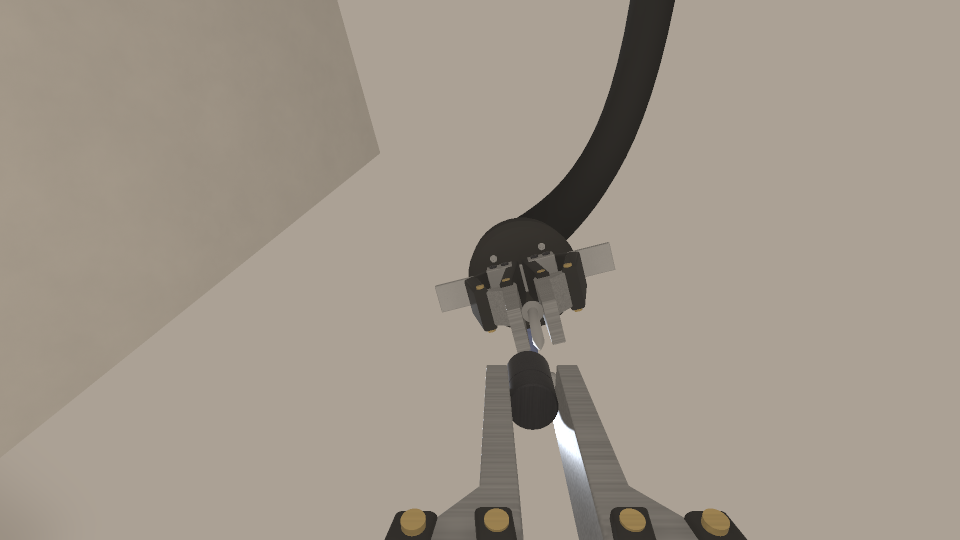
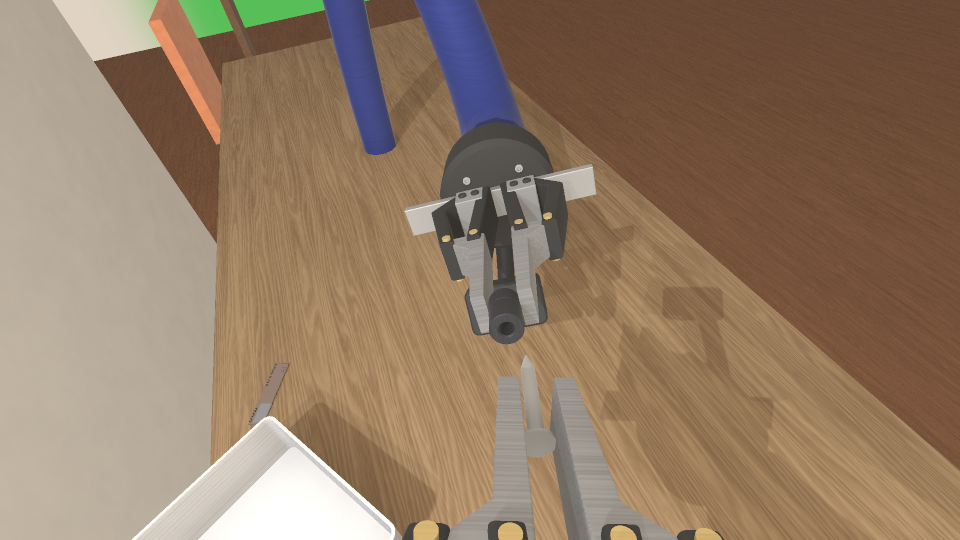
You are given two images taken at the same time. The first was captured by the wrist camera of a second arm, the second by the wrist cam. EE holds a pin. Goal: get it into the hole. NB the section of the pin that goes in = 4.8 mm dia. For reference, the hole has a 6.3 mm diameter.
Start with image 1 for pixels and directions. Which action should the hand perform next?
Tilt the pin's back end 4 degrees away from the camera, pivoting on its leading end. Shift the pin 5.8 mm left and 4.5 mm towards the camera. Then guide it straight in.
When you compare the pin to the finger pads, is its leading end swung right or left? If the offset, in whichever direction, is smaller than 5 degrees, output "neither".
neither
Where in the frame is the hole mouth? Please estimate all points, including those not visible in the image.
(527, 370)
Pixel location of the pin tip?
(540, 349)
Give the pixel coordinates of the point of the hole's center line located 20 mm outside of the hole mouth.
(524, 347)
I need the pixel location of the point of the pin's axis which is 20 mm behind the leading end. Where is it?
(536, 328)
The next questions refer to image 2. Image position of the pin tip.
(525, 355)
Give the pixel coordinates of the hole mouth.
(506, 329)
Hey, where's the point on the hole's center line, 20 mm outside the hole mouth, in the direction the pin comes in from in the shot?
(509, 358)
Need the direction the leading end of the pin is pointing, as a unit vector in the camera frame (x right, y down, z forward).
[0.00, -0.47, 0.88]
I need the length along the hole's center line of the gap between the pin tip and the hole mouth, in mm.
25.3
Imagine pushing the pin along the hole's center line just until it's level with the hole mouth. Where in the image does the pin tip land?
(520, 319)
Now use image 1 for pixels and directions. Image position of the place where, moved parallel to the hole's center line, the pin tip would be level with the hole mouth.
(547, 379)
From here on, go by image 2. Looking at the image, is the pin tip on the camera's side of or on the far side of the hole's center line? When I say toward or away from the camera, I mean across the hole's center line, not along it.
Camera's side
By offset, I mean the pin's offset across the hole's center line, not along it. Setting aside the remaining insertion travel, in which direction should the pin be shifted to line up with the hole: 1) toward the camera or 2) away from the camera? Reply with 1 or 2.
2
